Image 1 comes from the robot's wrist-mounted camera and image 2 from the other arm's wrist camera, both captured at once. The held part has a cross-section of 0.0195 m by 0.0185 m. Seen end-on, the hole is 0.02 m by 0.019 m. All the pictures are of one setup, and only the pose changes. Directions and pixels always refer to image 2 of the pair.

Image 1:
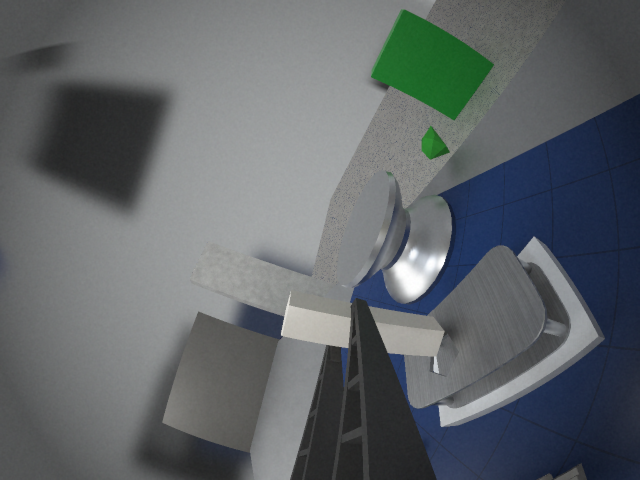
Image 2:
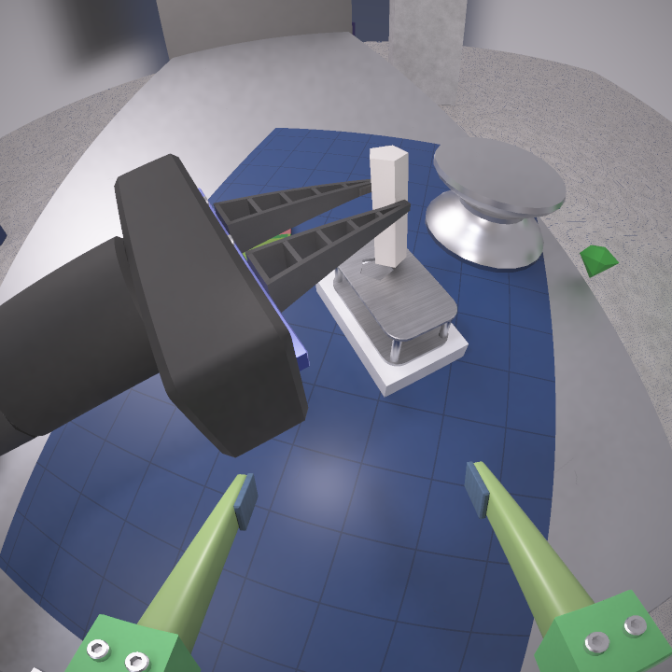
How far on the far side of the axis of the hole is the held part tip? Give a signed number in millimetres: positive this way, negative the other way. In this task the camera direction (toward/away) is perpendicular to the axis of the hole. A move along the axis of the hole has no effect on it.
6.2

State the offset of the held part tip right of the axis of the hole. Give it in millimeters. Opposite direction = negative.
7.3

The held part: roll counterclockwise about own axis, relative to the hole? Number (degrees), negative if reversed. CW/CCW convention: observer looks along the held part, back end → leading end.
5

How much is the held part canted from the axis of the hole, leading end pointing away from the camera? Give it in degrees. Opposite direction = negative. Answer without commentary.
-3

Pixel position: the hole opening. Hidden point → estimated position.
(376, 268)

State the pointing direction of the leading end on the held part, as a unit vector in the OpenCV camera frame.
[0.10, 0.61, 0.78]

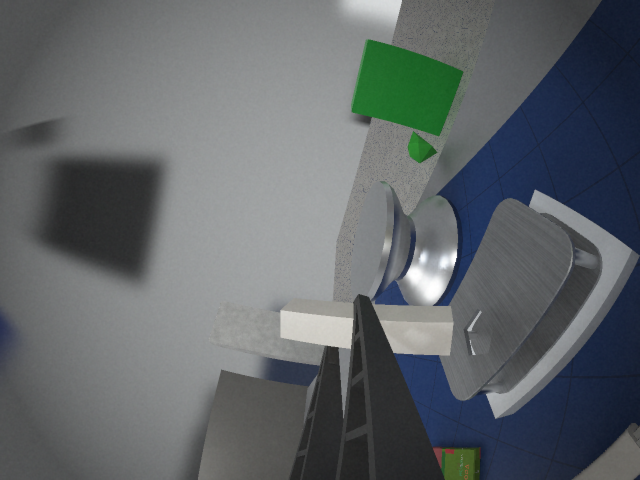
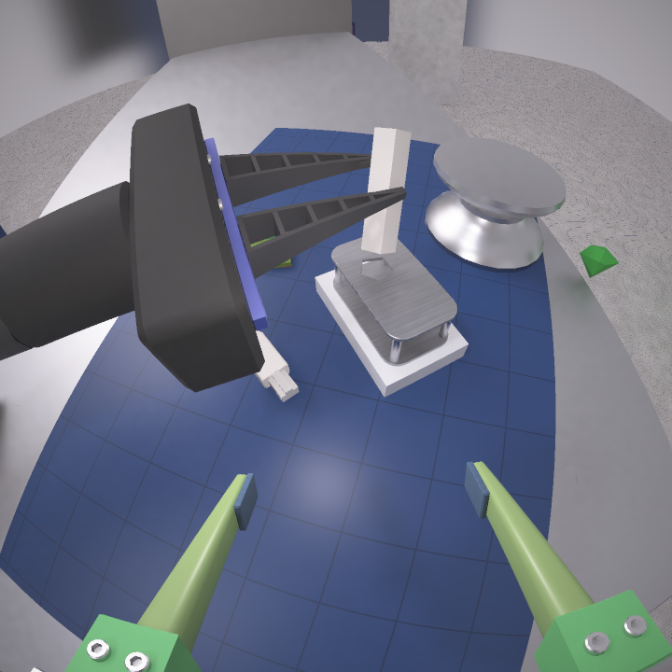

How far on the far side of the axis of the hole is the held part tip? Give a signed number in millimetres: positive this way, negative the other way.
-0.1

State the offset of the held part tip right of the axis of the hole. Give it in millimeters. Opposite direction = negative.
0.1

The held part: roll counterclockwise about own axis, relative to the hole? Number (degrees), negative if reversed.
-6

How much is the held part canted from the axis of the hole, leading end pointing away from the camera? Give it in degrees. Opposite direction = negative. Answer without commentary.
-28

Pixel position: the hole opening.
(376, 268)

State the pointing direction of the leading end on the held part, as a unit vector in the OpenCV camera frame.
[-0.09, 0.88, 0.47]

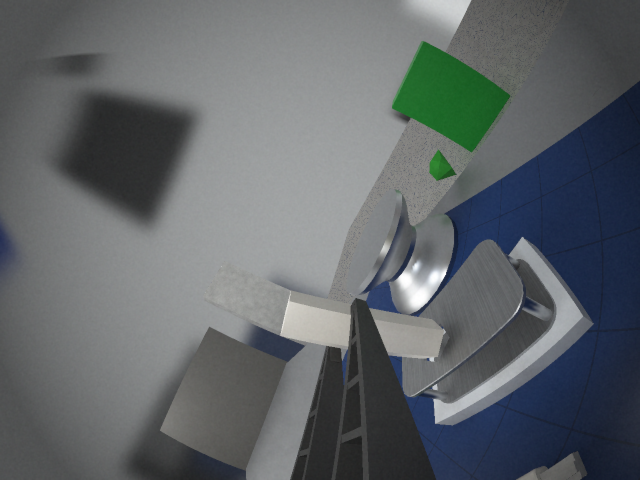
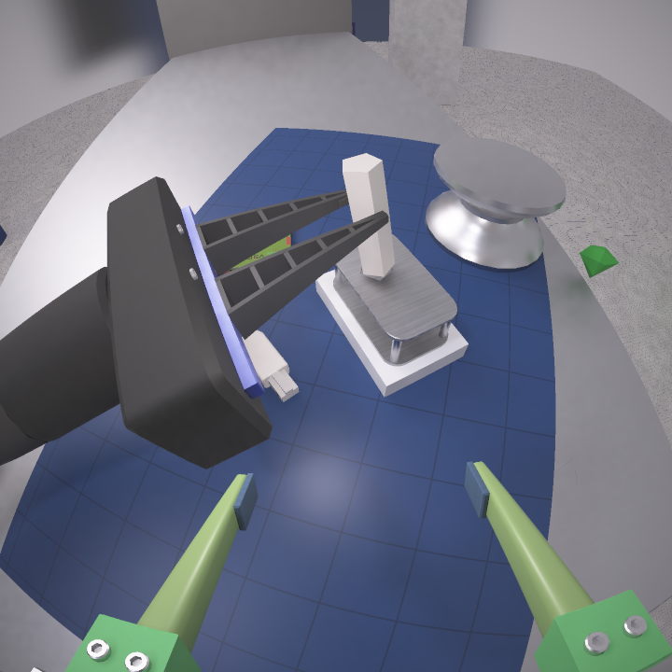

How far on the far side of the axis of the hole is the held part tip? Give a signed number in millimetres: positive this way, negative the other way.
-2.2

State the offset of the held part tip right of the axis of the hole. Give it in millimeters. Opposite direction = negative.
0.7

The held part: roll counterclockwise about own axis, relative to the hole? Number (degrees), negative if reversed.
8

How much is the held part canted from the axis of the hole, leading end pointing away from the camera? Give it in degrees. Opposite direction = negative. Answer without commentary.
0

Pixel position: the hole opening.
(376, 268)

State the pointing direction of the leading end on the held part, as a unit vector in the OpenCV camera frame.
[0.19, 0.58, 0.79]

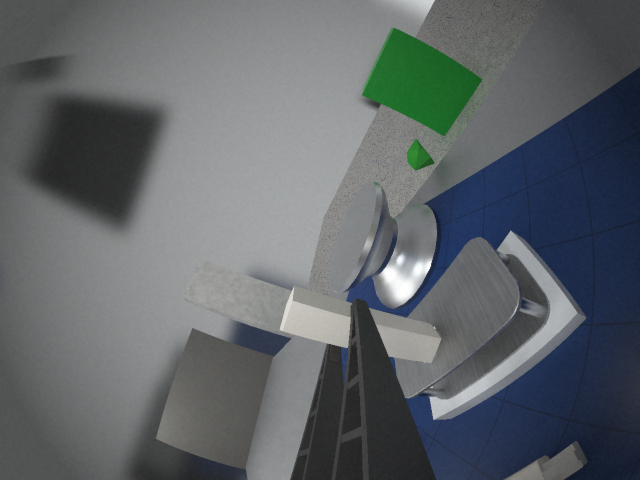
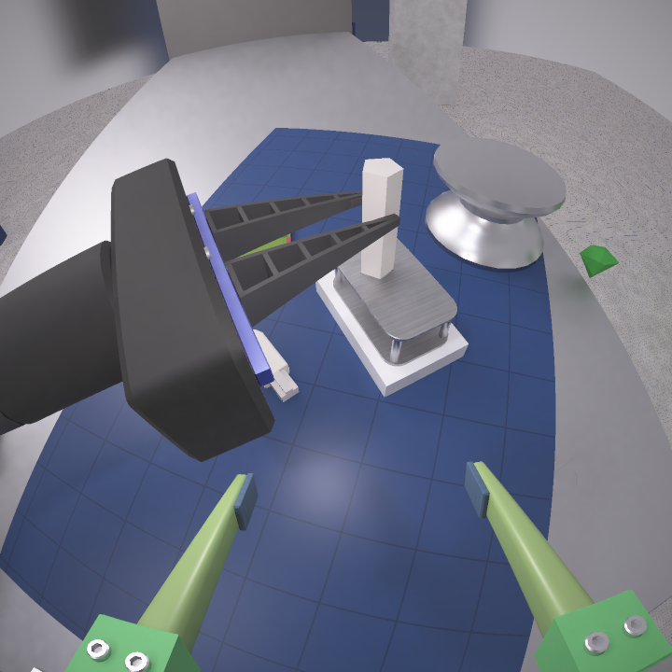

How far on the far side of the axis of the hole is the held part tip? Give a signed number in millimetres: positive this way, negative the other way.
0.0

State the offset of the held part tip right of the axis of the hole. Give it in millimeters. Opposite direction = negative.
0.0

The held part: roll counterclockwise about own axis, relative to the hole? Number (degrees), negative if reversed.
0

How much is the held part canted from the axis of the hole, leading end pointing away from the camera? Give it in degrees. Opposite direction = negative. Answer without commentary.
0

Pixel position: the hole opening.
(376, 268)

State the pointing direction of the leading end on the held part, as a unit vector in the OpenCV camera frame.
[0.03, 0.57, 0.82]
